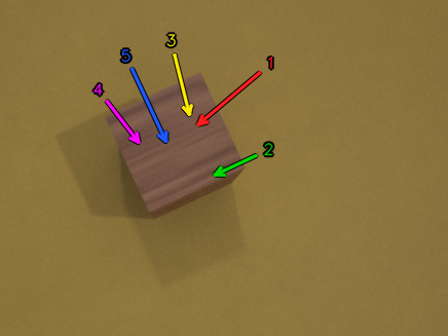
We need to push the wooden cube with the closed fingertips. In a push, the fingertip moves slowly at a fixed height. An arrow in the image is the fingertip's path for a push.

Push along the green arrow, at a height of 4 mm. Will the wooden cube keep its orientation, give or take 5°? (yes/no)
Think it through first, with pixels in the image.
The push goes from (256, 155) to (215, 174).
In the image, it goes mostly left.
The center of mass is at (175, 153). Projected to the push's height, it's at (175, 161).
The push's line passes below the center of mass.
Pushing left, below the center of mass, turns it clockwise.
Answer: no
